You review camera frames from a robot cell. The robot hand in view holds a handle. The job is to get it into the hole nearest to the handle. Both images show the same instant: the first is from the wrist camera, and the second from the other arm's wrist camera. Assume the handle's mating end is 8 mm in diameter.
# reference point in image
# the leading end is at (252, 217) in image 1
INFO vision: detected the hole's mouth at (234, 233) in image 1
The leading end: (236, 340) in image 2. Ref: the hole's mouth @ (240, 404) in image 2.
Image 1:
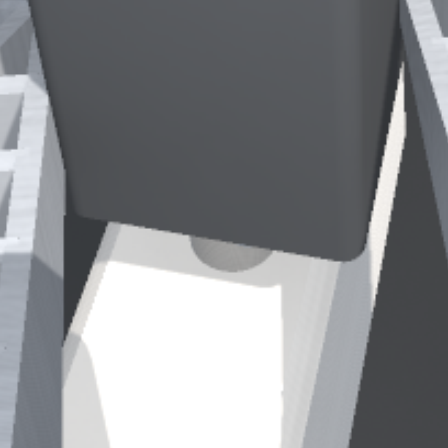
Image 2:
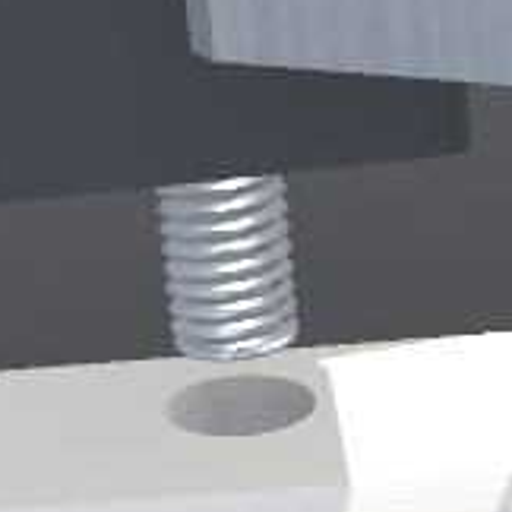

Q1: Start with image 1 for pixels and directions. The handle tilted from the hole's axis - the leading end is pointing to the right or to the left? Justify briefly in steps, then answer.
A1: Leading end at (252, 217)
20 mm back along its center line: (239, 80)
If it were straight, that would be at (232, 84)
The difference has a component of 7.9 px to the right
At about 10.7 px/mm, that's 7.9 / 10.7 = 0.7 mm
Its tail end leans asin(0.7 / 20) = 2° that way, so its leading end points to the left
=> Left
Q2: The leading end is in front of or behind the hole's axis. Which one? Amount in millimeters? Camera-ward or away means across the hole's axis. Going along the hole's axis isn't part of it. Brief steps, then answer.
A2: Image 1: leading end at (252, 217), hole at (234, 233)
Image 2: leading end at (236, 340), hole at (240, 404)
Let g be the gap along the axis, d the offset away from image 1's camera, and s the offset to the right in image 1
s ≈ 2.1 mm
In image 1 it looks 1.3 mm out along the axis: 0.6 g + 0.8 d - 0.01 s = 1.3
In image 2 it looks 4.0 mm out along the axis: 0.92 g - 0.15 d + 0.37 s = 4.0
Solving: g = 3.4 mm, d = -0.9 mm
=> In front, 0.9 mm
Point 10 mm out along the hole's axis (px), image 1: (224, 172)
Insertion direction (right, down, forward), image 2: [0.09, 0.93, 0.36]
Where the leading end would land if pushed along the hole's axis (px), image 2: (240, 390)
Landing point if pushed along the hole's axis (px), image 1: (255, 237)
